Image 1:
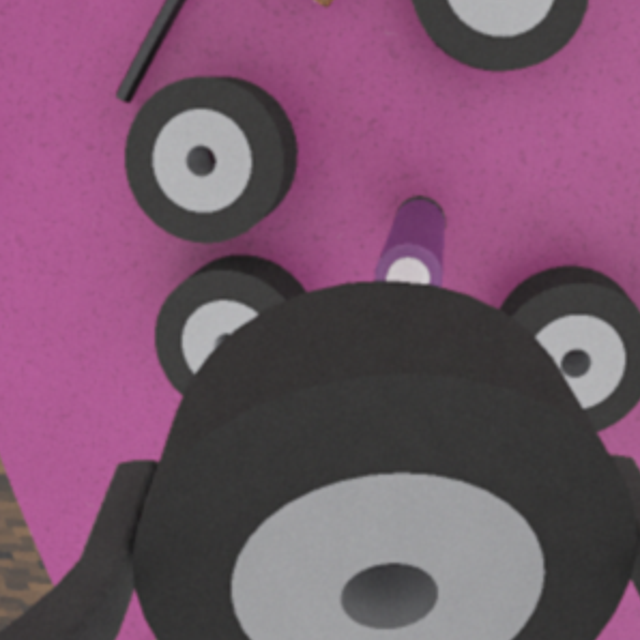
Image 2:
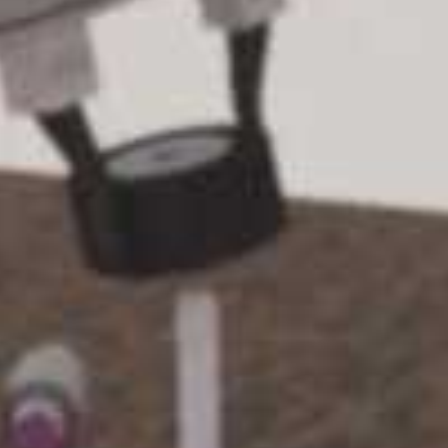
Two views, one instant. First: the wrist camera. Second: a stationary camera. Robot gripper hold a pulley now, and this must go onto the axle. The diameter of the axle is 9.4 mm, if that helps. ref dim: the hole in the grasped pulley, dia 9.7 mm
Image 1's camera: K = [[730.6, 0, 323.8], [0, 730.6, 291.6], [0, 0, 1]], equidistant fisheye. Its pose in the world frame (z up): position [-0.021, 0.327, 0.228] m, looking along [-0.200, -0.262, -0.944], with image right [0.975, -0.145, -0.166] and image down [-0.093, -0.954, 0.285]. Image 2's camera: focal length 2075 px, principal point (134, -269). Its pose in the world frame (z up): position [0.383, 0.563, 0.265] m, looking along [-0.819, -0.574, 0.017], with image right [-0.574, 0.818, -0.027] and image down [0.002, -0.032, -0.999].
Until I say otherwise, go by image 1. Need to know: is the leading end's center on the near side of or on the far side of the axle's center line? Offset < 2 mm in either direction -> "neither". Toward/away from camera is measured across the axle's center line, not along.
neither
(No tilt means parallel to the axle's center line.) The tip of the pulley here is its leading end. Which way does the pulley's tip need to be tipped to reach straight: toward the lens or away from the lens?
Away from the lens, by 4°.
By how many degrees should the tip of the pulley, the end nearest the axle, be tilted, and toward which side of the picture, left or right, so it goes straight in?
10° to the right
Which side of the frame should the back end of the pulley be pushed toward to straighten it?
Left
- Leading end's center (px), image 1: (376, 471)
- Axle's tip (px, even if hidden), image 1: (379, 412)
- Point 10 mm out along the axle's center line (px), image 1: (371, 447)
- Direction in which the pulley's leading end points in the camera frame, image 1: [0.00, -0.38, 0.93]
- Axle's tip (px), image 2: (196, 295)
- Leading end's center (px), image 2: (186, 242)
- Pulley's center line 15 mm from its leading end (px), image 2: (173, 181)
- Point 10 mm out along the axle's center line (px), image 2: (195, 254)
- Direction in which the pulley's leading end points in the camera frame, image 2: [0.21, 0.98, 0.04]
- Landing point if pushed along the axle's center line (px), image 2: (188, 295)
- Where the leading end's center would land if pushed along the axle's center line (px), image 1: (386, 423)
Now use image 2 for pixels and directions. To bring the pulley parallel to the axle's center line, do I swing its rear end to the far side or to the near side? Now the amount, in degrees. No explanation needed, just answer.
4 degrees to the far side
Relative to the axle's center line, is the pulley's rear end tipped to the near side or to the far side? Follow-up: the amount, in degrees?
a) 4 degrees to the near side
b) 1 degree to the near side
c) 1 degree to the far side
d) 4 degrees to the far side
a
